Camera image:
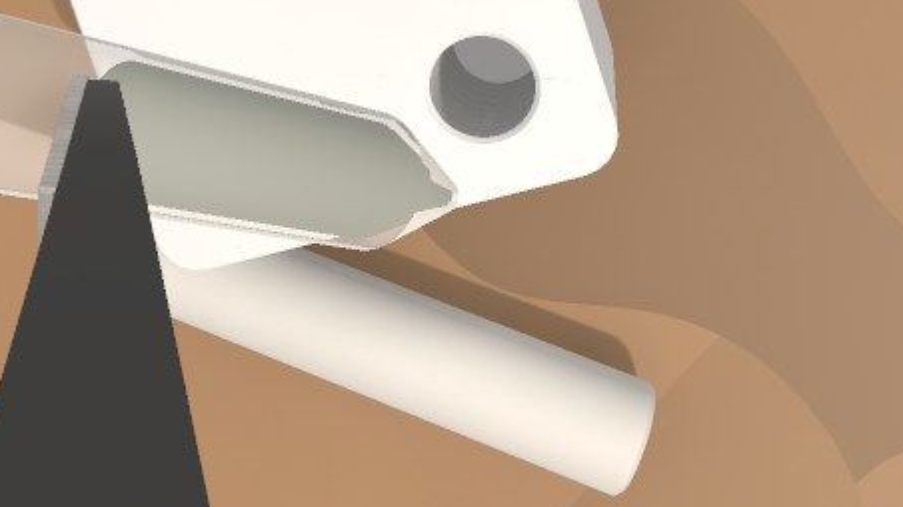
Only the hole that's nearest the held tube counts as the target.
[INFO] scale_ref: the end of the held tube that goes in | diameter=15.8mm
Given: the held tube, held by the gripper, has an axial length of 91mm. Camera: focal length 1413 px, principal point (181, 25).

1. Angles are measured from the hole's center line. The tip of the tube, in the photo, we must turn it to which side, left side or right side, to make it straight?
left

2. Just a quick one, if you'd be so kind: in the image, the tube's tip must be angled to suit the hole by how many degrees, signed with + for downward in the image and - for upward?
-19°
